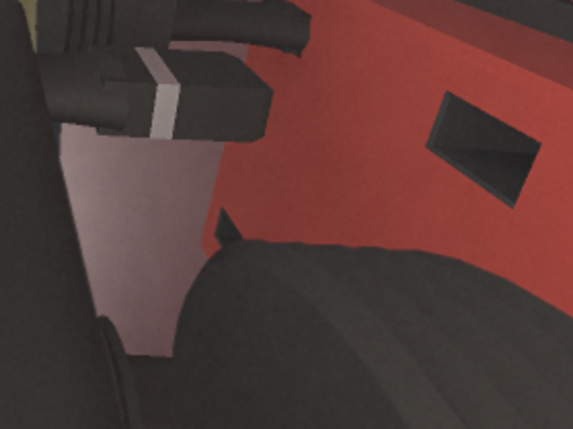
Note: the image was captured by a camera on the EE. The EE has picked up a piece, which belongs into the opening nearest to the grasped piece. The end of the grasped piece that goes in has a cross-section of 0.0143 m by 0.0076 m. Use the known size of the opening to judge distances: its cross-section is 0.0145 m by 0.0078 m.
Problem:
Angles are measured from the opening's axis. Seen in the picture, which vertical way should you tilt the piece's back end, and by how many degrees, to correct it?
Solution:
Up, 2°
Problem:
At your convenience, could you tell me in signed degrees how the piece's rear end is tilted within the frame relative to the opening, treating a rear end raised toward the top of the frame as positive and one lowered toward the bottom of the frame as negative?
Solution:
-2°
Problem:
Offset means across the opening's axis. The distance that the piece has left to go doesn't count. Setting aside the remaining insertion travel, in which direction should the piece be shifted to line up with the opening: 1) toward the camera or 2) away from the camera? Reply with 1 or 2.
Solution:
1
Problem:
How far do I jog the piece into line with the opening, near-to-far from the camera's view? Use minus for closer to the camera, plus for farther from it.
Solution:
-7 mm
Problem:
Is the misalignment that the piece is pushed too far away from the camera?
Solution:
Yes
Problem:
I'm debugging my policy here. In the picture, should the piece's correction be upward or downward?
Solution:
Downward
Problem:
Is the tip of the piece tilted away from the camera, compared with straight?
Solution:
No
